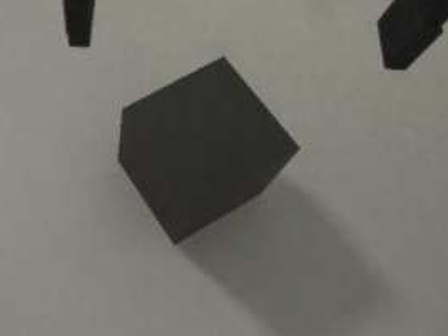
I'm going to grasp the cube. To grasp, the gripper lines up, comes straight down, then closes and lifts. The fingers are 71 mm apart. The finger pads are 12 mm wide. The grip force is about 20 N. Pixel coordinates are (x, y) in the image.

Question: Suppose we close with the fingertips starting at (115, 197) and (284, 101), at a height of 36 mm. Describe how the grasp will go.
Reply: It's held firmly, and lifts cleanly.
